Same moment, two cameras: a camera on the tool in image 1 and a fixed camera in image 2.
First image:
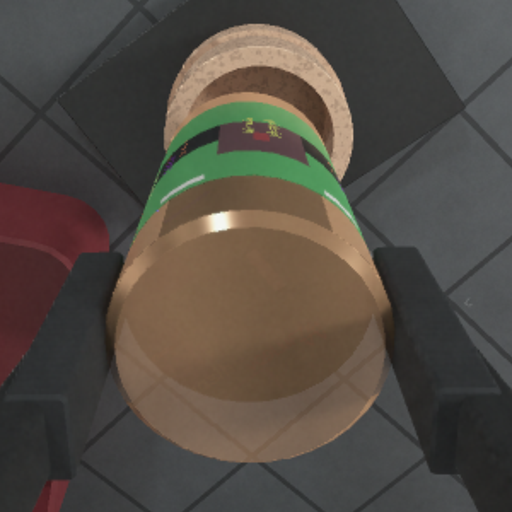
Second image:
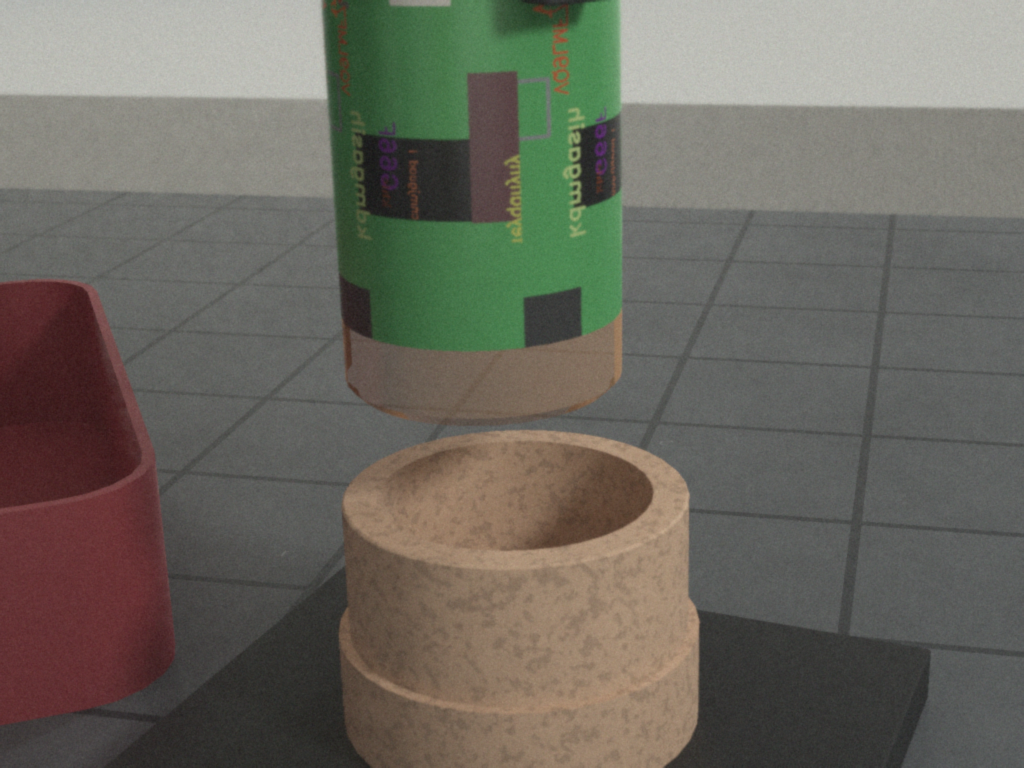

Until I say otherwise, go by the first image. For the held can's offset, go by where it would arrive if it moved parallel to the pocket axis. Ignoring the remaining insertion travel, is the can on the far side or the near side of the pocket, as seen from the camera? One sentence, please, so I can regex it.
It is on the far side.

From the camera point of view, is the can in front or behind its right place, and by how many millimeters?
Behind, 2.9 mm

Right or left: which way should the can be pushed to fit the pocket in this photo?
It should be pushed to the right.
